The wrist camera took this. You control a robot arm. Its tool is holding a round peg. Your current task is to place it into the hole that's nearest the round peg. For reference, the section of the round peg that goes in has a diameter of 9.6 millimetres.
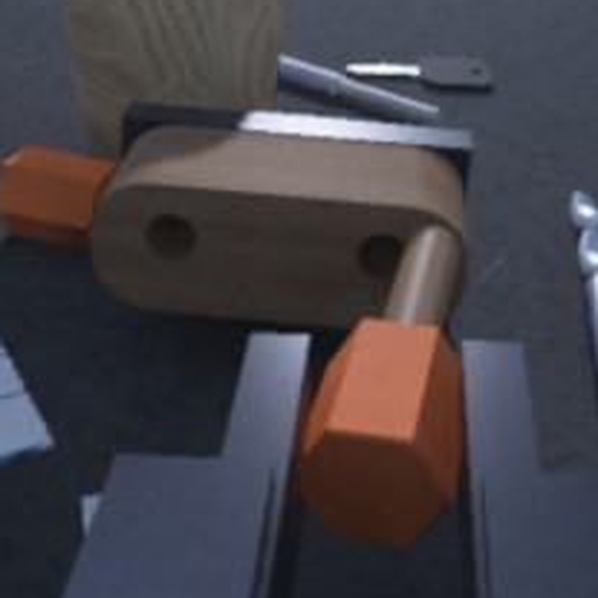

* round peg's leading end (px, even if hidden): (433, 245)
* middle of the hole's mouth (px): (383, 256)
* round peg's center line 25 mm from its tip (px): (412, 324)
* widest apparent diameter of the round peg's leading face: 37 px
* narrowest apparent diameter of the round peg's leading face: 31 px
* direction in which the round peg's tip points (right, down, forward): [0.21, -0.46, 0.86]
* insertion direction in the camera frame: [0.06, -0.45, 0.89]
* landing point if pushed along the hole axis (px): (433, 243)

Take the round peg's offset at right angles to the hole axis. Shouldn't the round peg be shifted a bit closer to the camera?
No

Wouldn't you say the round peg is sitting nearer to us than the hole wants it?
Yes

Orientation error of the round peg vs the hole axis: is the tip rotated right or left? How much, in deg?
8.7° right

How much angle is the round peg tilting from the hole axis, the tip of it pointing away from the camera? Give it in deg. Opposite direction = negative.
-0.9

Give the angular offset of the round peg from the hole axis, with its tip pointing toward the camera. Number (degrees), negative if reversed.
0.9
